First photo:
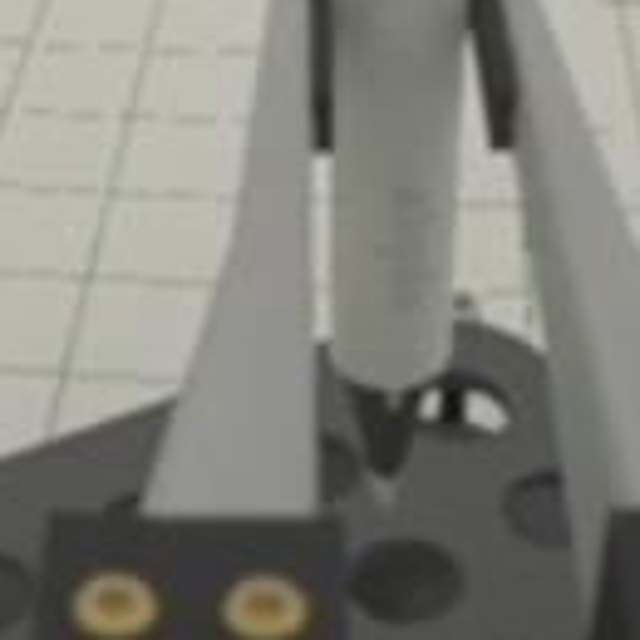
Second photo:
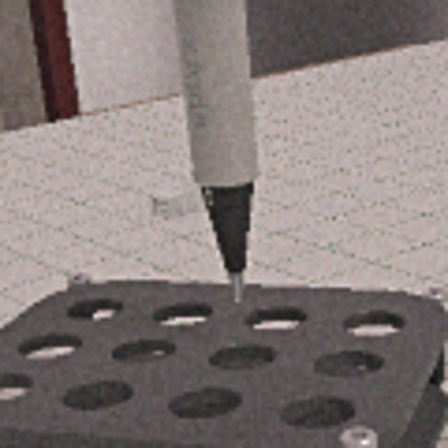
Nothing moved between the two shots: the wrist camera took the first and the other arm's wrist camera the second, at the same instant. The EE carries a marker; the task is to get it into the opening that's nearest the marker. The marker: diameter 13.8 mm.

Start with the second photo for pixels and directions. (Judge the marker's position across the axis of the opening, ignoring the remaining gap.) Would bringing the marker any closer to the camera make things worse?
No
